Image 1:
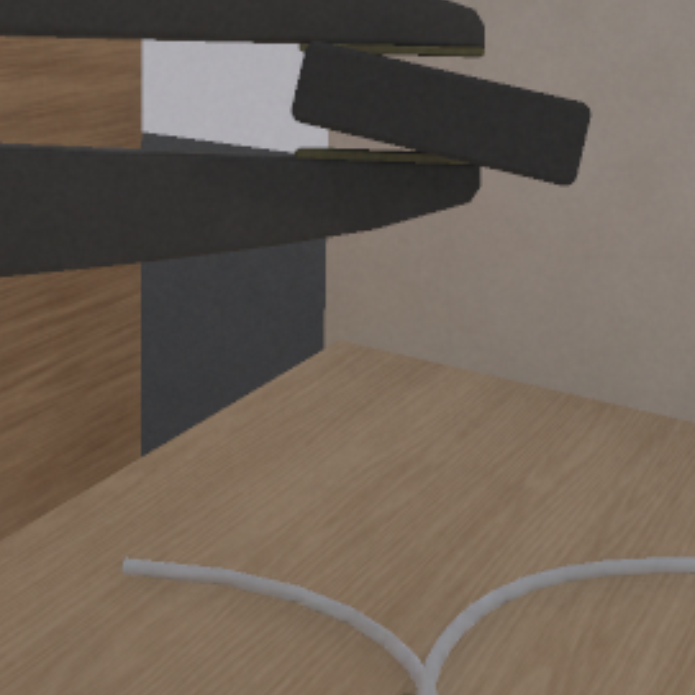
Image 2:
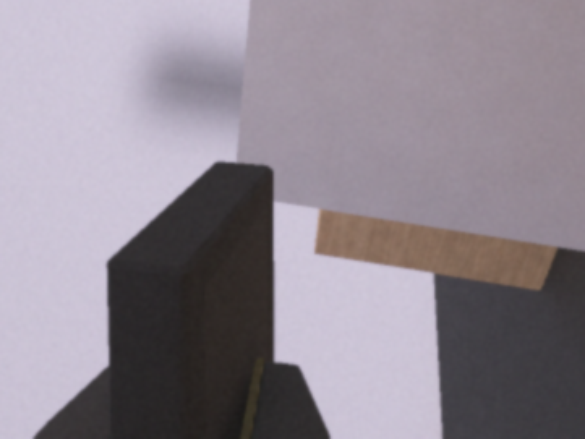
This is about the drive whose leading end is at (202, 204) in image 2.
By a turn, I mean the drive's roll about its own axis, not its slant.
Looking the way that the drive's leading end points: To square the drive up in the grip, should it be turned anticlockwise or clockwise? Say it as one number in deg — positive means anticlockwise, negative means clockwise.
-11.5

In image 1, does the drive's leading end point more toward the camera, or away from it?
Toward
